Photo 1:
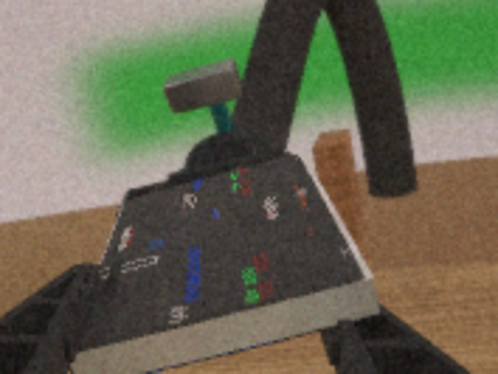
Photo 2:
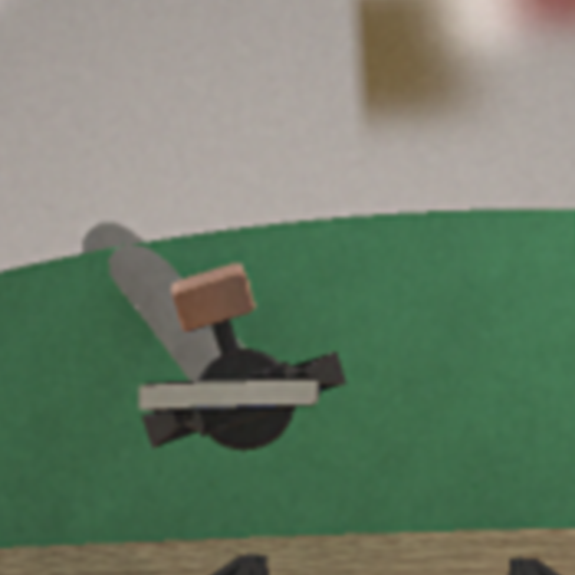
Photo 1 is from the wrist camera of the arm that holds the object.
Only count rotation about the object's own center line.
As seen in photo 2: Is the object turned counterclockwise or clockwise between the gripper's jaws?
Clockwise

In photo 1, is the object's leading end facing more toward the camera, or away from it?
Away

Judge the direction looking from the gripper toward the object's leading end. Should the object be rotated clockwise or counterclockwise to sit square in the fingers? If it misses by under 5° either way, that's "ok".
Clockwise
